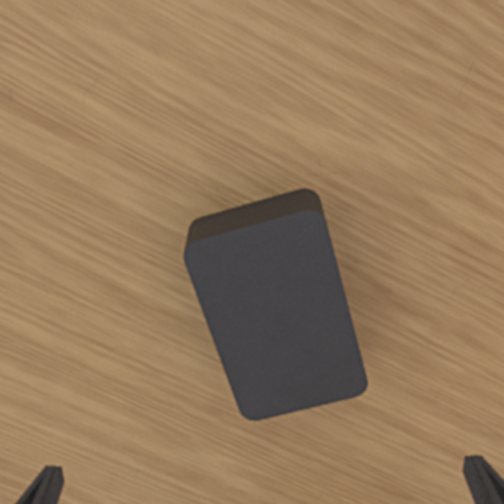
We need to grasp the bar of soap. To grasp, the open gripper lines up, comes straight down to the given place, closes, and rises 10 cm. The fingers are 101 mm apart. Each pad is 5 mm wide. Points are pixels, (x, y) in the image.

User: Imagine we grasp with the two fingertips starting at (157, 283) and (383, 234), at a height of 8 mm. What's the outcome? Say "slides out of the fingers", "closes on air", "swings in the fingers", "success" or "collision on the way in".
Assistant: success
